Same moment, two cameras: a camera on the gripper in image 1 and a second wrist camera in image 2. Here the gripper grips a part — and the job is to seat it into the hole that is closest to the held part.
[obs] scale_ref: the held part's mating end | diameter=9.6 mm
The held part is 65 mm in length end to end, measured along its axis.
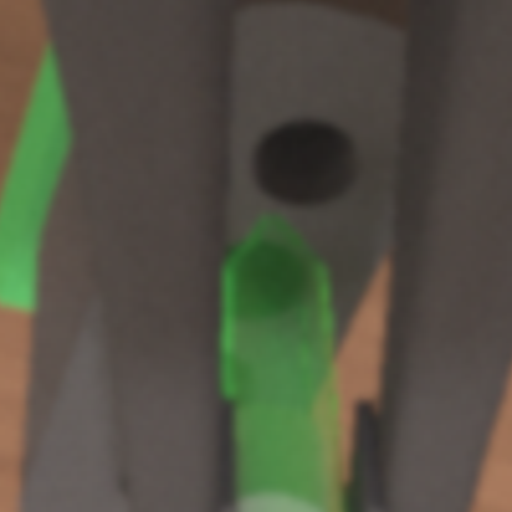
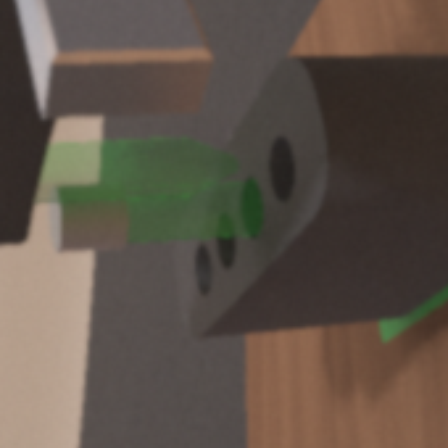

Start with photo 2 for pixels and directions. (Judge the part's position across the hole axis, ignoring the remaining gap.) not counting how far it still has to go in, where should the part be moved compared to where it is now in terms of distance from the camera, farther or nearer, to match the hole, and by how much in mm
nearer, 4.1 mm
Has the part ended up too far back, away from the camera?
Yes
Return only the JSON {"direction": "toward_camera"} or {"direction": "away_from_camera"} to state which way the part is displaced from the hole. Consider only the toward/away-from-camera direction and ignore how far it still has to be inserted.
{"direction": "away_from_camera"}
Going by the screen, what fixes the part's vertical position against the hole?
Bring it lower
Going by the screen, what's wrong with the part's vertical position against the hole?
It's high
